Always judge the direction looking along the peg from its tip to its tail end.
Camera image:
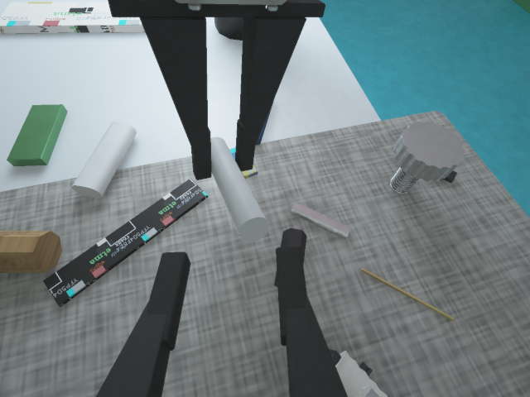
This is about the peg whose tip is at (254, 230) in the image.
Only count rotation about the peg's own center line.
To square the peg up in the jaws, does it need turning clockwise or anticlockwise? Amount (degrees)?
15 degrees clockwise
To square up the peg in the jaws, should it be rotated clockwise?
yes
